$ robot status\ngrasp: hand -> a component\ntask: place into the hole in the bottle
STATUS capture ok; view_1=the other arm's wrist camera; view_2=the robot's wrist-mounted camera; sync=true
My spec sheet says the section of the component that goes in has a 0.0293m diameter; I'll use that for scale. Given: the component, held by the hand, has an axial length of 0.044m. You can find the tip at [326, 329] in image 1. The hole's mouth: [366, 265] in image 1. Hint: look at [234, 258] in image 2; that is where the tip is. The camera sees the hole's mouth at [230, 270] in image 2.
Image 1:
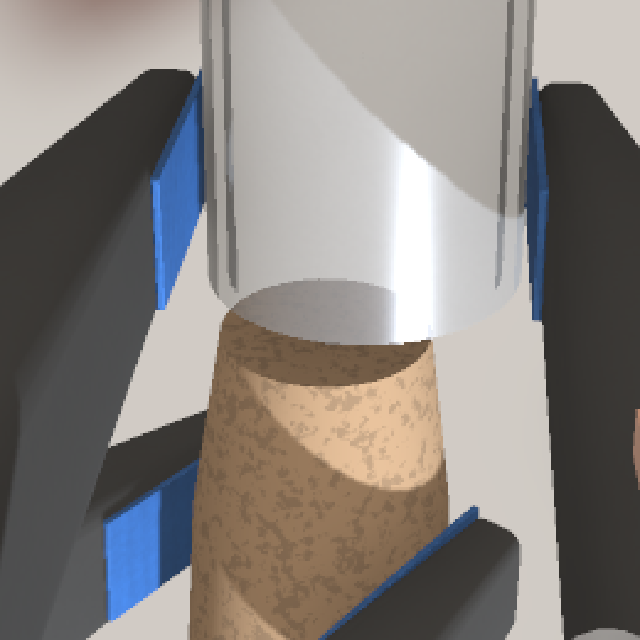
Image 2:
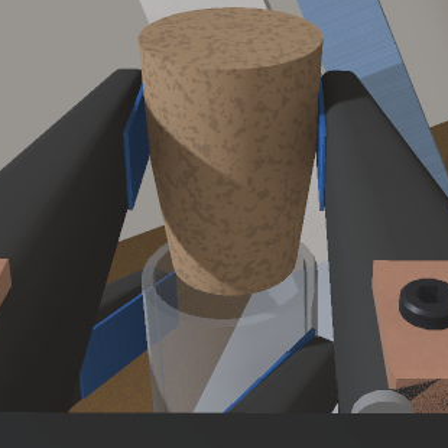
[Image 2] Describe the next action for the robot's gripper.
Move the component 1 mm left and 5 mm farther from the camera. Then push it straight in.
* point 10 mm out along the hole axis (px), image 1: [365, 345]
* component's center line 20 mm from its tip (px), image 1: [322, 481]
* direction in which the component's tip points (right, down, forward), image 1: [0.06, -0.93, -0.36]
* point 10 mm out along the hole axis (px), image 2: [227, 227]
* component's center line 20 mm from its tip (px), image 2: [233, 164]
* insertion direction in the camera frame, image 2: [0.01, 0.92, 0.38]
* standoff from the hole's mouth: 6 mm
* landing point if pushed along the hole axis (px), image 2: [236, 286]
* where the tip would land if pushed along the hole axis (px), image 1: [326, 278]
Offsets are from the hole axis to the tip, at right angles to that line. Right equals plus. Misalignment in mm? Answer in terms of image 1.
-4 mm
